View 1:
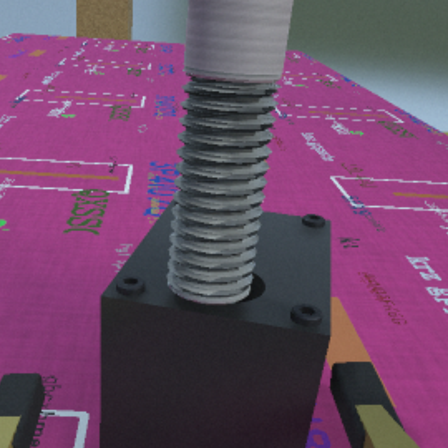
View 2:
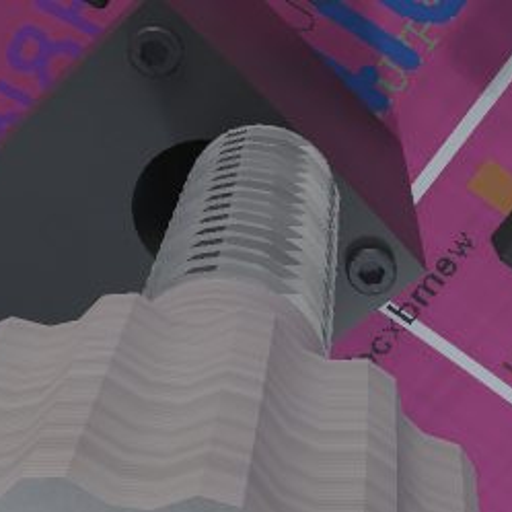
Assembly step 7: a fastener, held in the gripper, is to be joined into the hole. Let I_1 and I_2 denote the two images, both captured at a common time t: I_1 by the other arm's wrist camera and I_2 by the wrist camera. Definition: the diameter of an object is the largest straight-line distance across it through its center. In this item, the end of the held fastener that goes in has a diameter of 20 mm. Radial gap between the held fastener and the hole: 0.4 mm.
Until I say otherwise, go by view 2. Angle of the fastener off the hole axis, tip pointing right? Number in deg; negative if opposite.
+1
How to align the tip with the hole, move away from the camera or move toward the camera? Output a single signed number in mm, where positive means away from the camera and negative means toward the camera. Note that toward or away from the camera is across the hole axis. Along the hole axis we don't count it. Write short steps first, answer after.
View 2: tip at (263, 192), hole at (208, 212)
View 1: tip at (208, 286), hole at (223, 282)
Let g be the gap along the axis, d the offset away from view 2's camera, and s the offset to the right in view 2
s ≈ 6.6 mm
In view 2 it looks -4.5 mm out along the axis: 0.37 g + 0.93 d - 0.05 s = -4.5
In view 1 it looks -1.4 mm out along the axis: 0.89 g + 0.39 d - 0.22 s = -1.4
Solving: g = 2.5 mm, d = -5.5 mm
=> +5.5
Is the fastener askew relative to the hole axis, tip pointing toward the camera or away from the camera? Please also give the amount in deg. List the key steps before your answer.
If it were straight, the fastener would be seen about 20° from end-on
It's seen about 22° from end-on
Its tail end leans 22 - 20 = 2° away from the camera, so its tip points toward the camera
=> 2 degrees toward
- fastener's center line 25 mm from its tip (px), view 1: (220, 181)
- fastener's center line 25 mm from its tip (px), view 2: (246, 272)
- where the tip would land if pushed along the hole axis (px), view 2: (264, 186)
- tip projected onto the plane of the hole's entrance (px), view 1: (207, 295)
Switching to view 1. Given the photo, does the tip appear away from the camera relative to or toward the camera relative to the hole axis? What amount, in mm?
7.9 mm toward
